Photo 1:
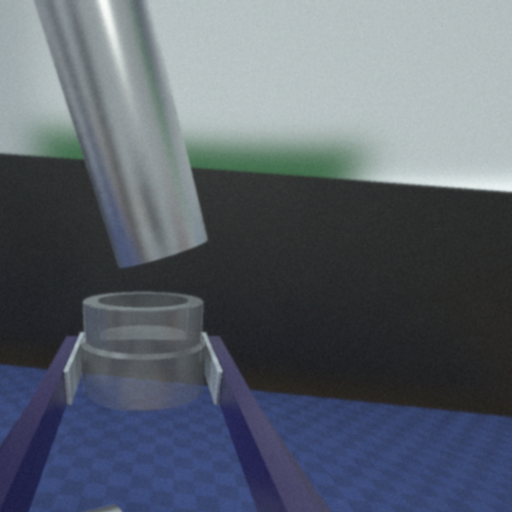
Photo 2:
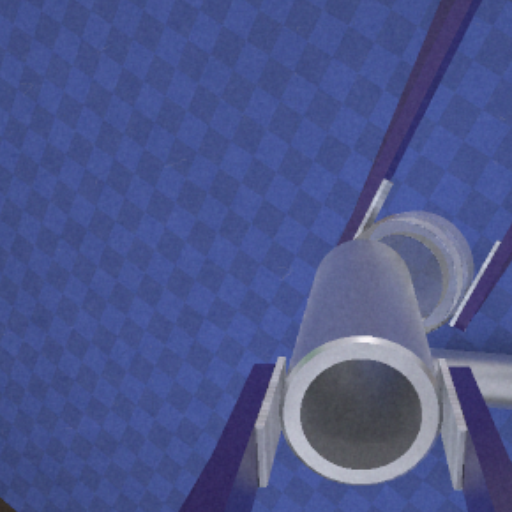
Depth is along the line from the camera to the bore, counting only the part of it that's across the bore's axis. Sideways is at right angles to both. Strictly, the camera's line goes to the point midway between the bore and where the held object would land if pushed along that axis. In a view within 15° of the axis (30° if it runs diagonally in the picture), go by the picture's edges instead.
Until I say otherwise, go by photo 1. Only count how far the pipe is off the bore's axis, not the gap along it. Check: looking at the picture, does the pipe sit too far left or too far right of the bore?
Too far right
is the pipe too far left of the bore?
no
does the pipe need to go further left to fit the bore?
yes
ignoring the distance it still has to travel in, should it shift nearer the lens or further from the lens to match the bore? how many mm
nearer the lens, 3.6 mm
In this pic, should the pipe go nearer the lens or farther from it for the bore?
Nearer
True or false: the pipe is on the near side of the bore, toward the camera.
False
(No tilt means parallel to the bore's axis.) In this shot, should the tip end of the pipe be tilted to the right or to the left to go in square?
It should be tilted to the left.
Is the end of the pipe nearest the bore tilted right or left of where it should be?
right
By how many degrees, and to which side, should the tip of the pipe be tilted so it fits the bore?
17° to the left
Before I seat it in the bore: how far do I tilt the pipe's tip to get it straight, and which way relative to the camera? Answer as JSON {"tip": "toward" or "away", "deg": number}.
{"tip": "toward", "deg": 3}
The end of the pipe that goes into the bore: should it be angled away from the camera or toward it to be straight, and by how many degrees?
Toward the camera, 3°
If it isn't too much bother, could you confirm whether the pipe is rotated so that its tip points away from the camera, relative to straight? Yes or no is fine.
Yes
